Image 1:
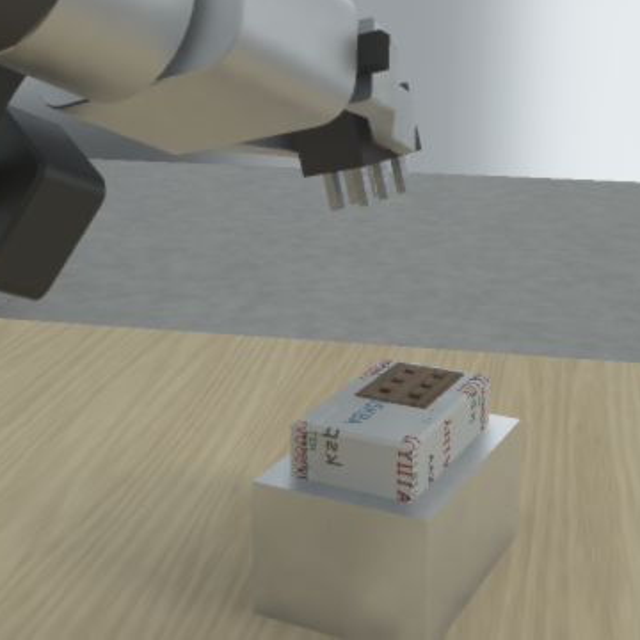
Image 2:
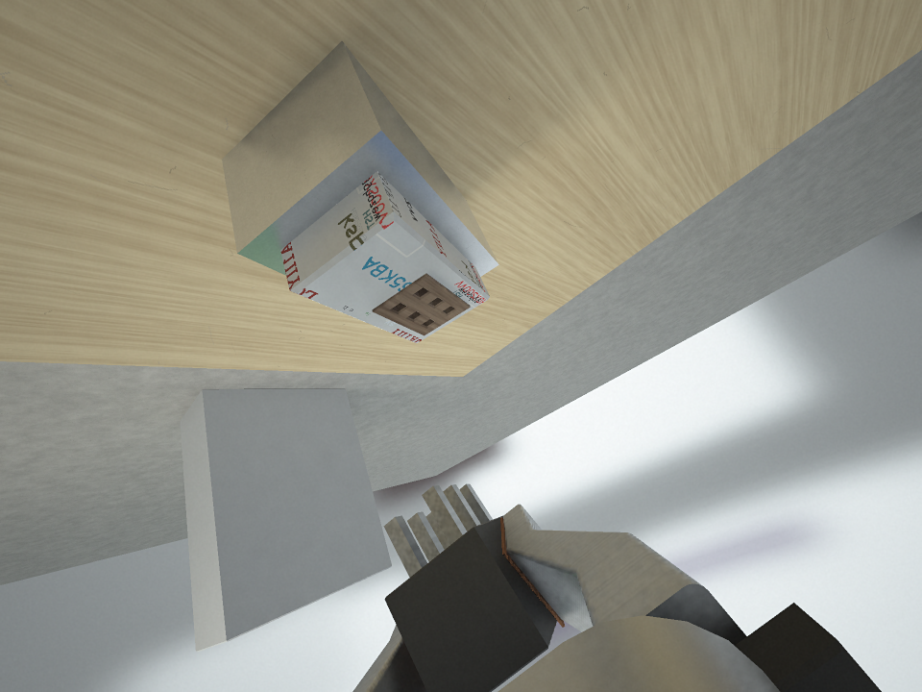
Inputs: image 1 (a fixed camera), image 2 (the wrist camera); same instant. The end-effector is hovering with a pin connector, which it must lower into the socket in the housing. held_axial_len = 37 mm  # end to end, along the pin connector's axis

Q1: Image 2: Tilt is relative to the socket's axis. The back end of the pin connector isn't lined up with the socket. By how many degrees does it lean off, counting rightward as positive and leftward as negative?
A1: +13°
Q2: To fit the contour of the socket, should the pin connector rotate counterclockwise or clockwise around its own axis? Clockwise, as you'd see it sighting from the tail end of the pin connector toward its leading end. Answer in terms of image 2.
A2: Counterclockwise
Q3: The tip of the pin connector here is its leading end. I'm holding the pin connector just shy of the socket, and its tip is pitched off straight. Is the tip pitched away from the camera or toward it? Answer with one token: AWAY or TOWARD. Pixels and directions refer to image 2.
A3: AWAY
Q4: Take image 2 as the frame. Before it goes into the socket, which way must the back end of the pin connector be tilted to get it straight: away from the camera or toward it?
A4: The back end must be tilted 6° away from the camera.
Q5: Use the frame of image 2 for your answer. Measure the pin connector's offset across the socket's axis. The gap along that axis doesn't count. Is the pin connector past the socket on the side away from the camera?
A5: No
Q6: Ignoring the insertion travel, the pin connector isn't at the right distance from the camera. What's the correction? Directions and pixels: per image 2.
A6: Move it farther from the camera.
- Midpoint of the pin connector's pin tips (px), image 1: [371, 200]
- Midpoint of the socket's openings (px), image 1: [410, 382]
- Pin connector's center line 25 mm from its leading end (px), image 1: [356, 129]
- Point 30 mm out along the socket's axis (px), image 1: [412, 307]
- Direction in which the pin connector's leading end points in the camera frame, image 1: [0.21, 0.98, 0.04]
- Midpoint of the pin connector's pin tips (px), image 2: [431, 502]
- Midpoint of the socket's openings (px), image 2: [425, 309]
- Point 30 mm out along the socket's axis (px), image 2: [448, 368]
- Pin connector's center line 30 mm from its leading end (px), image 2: [498, 616]
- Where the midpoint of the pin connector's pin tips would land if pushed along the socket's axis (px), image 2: [358, 275]
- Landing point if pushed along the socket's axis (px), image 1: [368, 420]
